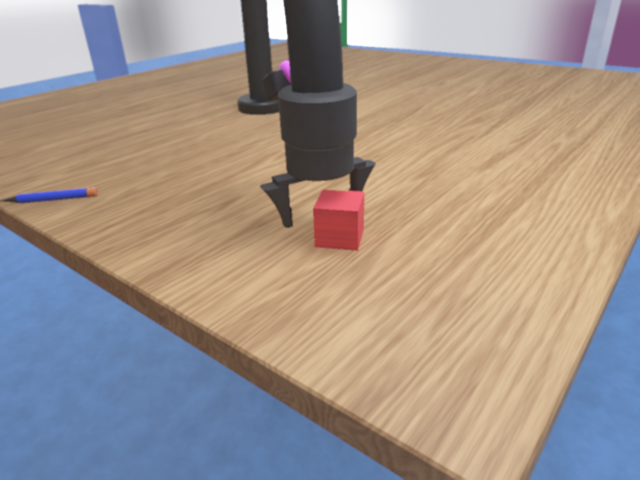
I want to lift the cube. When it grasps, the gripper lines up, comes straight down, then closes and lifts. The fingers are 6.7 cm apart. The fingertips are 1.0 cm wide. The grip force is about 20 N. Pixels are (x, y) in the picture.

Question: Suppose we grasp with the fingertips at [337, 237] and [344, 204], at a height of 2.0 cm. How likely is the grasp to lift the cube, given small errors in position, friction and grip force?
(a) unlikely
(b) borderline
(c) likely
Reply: c
